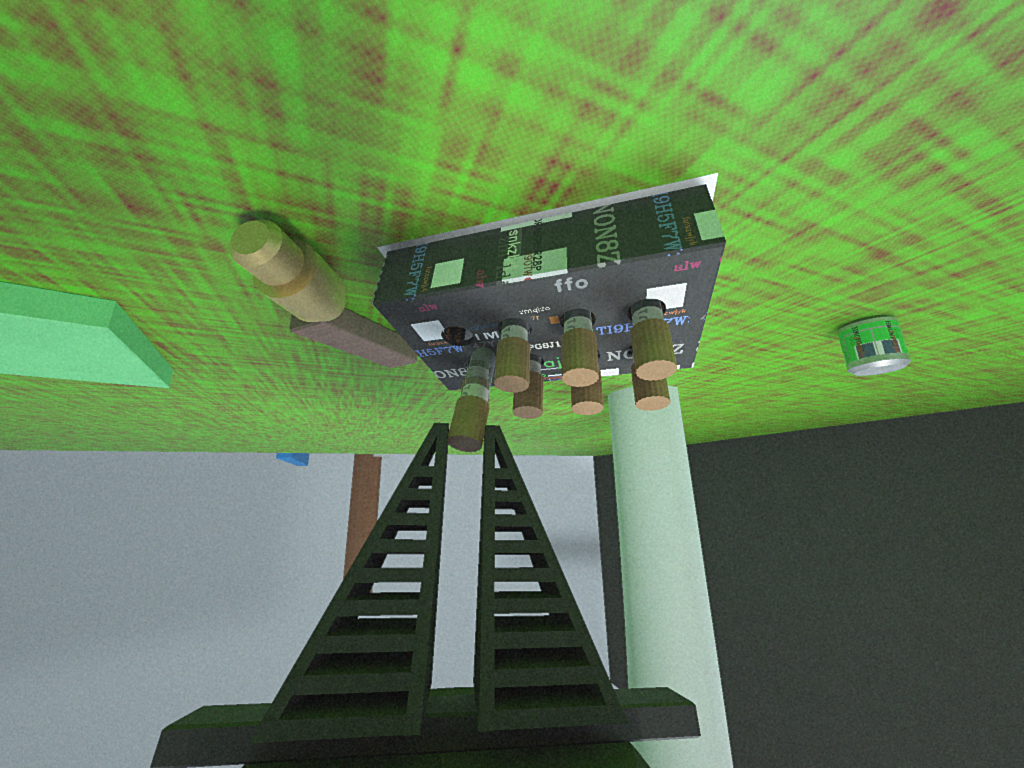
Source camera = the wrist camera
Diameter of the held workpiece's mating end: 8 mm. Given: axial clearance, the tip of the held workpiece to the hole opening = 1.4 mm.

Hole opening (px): x=457, y=336
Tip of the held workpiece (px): x=485, y=349
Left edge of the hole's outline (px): x=441, y=334
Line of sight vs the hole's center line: 54 deg
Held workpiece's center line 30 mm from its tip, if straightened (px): x=476, y=434
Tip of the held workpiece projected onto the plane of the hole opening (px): x=485, y=346

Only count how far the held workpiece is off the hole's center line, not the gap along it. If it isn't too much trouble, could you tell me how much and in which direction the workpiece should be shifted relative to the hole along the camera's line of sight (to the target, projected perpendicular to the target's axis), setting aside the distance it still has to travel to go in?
3.2 mm toward the camera

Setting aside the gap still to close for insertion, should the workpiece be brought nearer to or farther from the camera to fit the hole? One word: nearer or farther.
nearer

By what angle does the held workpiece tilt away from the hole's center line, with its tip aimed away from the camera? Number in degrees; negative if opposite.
6

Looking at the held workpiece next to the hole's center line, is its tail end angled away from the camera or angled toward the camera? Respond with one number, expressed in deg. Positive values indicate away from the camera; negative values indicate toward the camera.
-6

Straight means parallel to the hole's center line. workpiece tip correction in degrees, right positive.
-5
